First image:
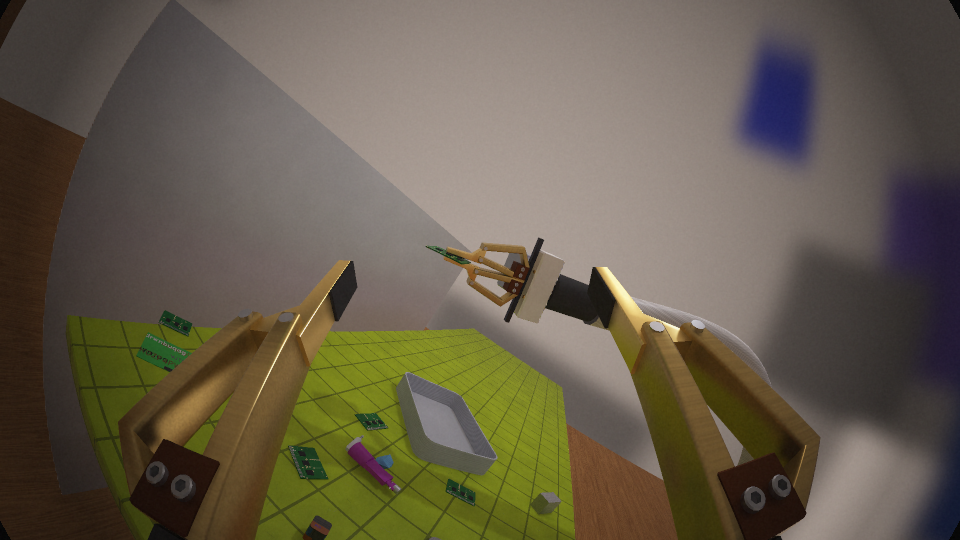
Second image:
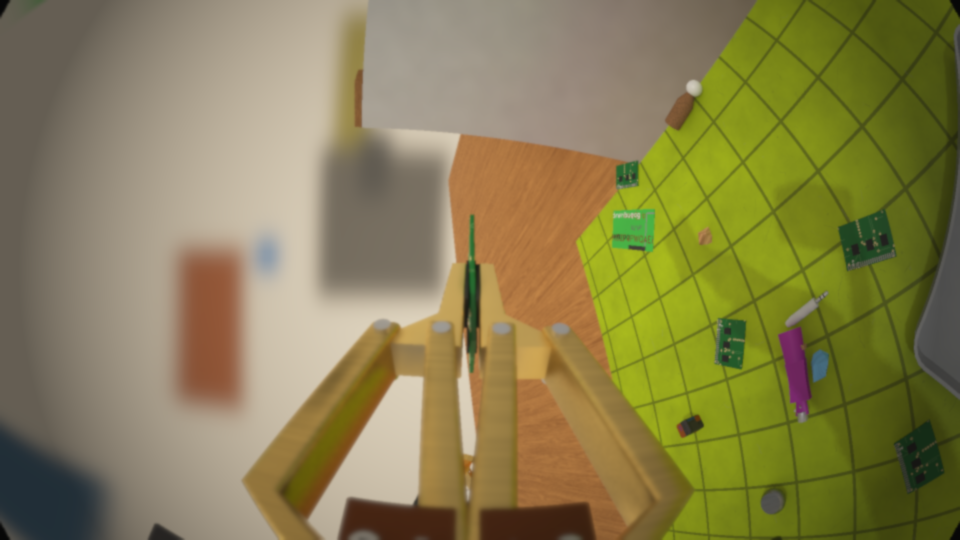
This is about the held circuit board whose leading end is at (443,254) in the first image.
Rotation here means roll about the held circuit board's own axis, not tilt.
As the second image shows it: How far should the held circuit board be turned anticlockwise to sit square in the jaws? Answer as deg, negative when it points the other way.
-2
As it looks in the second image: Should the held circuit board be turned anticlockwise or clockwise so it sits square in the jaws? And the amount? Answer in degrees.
clockwise, 2°
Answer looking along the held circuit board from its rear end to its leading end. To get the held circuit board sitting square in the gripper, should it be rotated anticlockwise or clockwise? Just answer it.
clockwise
